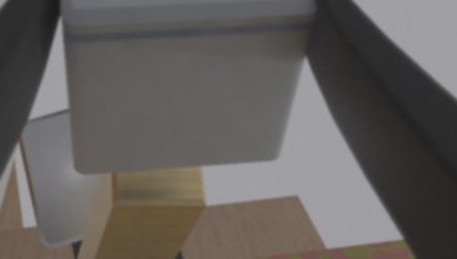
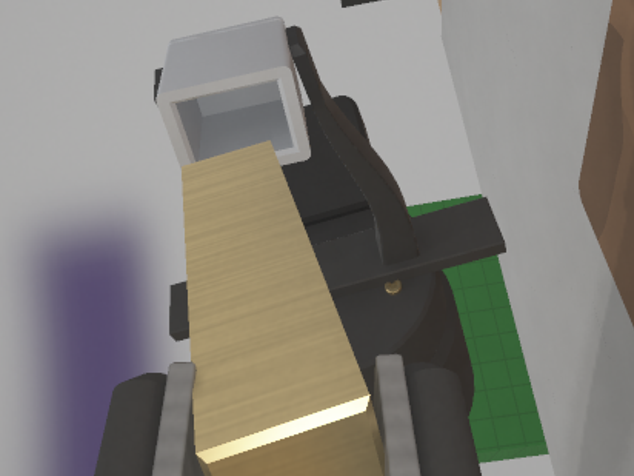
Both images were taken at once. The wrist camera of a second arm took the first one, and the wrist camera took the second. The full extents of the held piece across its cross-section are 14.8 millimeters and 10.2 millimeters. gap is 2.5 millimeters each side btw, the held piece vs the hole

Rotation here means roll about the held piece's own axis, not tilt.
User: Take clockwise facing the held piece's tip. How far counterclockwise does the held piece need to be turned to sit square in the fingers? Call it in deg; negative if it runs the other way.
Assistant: 11.7
